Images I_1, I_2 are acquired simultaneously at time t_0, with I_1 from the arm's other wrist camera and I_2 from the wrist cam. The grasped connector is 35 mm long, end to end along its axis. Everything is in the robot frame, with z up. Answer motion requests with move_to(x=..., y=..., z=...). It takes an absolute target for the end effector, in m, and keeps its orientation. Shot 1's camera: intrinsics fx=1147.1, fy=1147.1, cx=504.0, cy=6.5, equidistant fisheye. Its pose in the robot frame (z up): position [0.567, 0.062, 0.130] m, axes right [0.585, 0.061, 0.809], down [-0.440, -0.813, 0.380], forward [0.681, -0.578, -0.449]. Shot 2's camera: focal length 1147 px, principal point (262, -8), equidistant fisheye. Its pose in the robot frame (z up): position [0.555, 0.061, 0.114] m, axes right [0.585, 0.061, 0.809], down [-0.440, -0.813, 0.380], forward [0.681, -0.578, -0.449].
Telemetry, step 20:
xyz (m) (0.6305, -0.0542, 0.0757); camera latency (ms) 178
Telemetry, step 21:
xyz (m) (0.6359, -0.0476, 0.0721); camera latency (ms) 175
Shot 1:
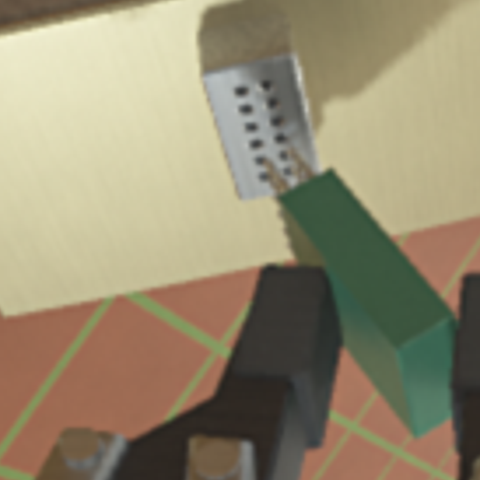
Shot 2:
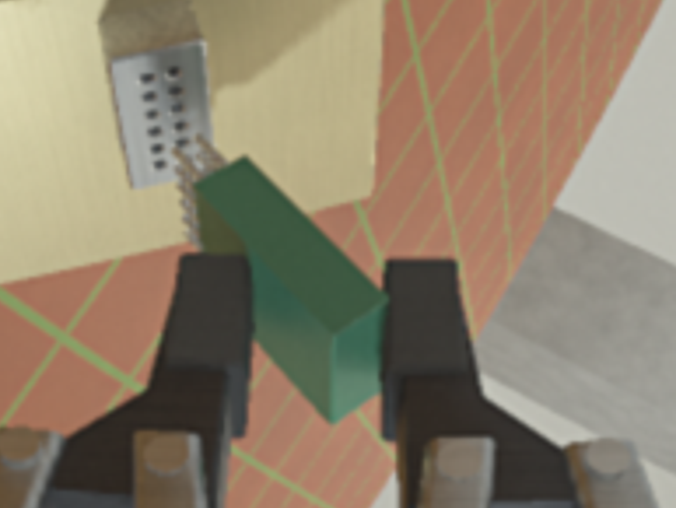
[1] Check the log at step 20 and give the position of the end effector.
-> (0.6305, -0.0542, 0.0757)

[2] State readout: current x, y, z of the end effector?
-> (0.6359, -0.0476, 0.0721)
